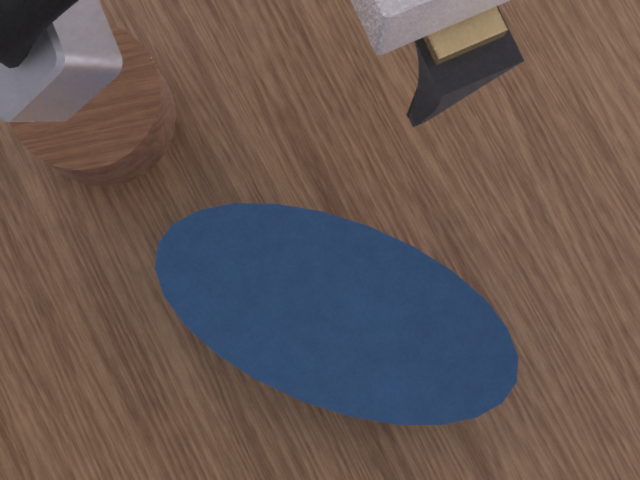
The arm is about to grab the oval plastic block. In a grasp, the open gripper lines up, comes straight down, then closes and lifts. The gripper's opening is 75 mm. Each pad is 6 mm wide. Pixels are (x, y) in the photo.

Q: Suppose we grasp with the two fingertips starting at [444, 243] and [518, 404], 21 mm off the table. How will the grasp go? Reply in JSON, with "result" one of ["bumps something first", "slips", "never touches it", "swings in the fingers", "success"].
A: {"result": "slips"}
